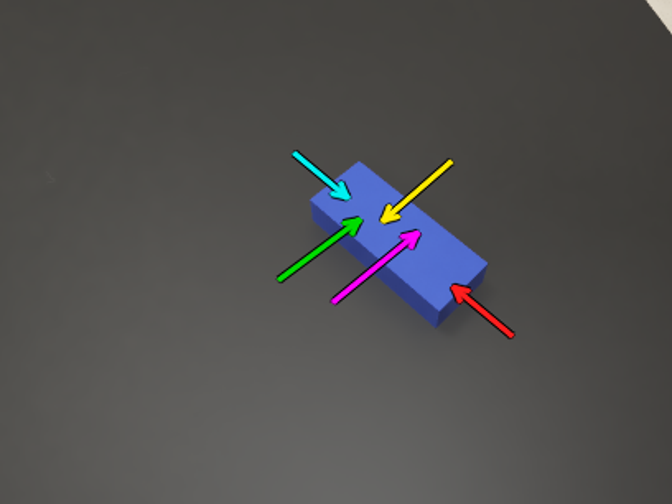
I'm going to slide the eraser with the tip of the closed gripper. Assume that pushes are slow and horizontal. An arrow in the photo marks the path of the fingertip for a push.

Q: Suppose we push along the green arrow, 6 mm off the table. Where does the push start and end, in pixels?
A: From (279, 279) to (358, 220)

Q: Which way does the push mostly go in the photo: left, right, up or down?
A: right

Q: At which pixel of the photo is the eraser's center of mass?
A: (395, 240)

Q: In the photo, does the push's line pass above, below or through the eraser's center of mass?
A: Above it

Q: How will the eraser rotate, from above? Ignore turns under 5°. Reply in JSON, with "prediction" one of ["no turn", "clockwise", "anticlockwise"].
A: {"prediction": "clockwise"}
